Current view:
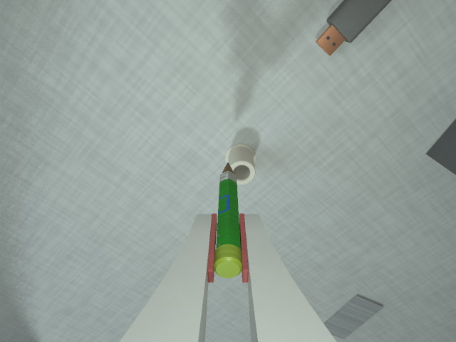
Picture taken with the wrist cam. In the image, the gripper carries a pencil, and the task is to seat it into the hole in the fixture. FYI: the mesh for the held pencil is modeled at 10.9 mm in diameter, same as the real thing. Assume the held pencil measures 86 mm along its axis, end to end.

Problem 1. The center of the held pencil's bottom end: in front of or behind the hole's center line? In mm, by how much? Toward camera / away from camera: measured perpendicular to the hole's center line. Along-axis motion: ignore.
in front, 10.8 mm
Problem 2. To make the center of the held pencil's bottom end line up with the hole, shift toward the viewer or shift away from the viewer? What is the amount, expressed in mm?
away, 10.8 mm
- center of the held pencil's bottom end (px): (227, 163)
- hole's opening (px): (241, 173)
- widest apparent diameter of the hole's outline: 17 px
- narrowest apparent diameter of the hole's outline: 15 px
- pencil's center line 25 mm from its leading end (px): (227, 183)
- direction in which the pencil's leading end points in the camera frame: [0.00, -0.48, 0.88]
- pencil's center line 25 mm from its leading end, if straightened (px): (227, 183)
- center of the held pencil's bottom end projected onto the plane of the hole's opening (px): (227, 159)
